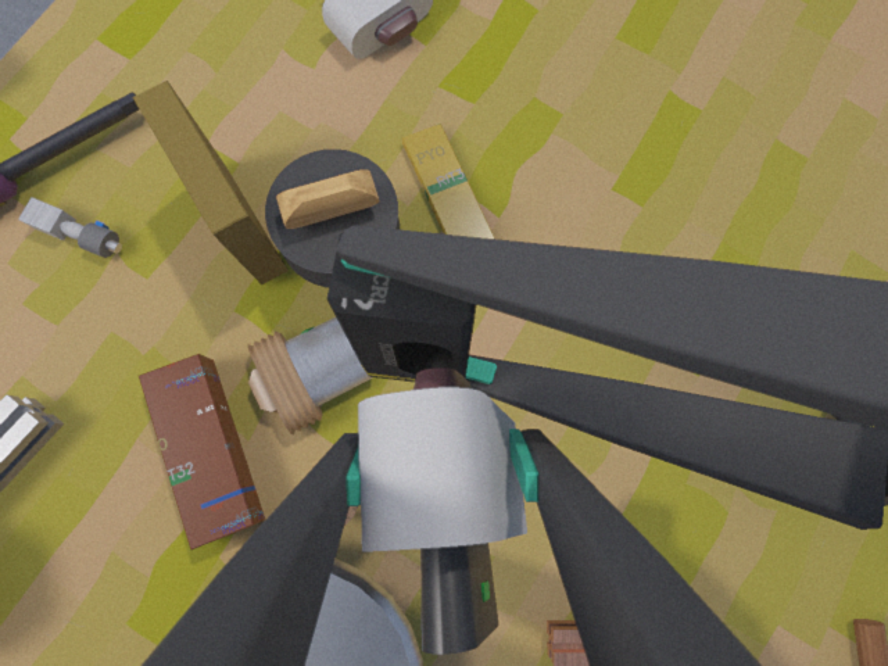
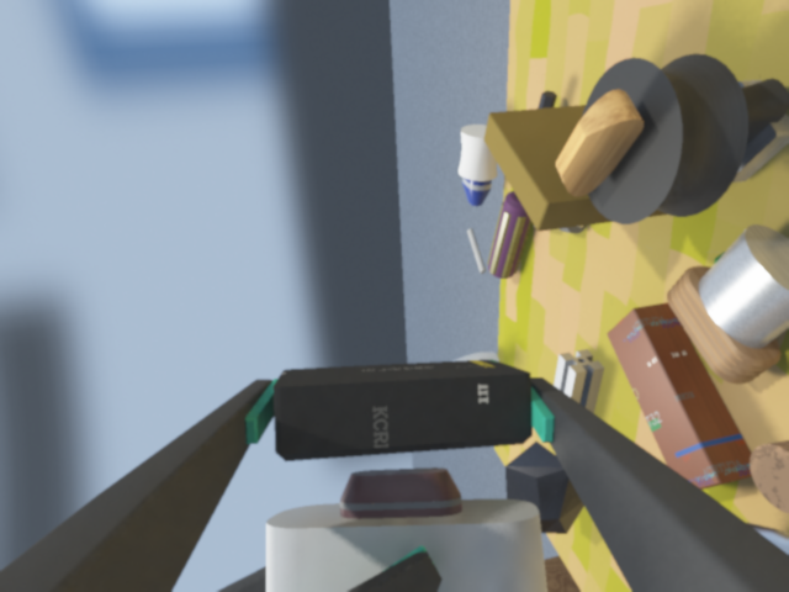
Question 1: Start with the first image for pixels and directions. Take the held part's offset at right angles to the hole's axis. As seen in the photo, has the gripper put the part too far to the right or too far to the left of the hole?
It has put it too far to the right.
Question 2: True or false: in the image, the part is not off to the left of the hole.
True
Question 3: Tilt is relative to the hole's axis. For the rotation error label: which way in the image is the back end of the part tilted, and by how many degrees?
Right, 11°
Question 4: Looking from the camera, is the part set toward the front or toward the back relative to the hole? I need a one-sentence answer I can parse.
It is set toward the front.
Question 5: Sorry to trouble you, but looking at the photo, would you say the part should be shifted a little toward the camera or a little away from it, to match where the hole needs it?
away
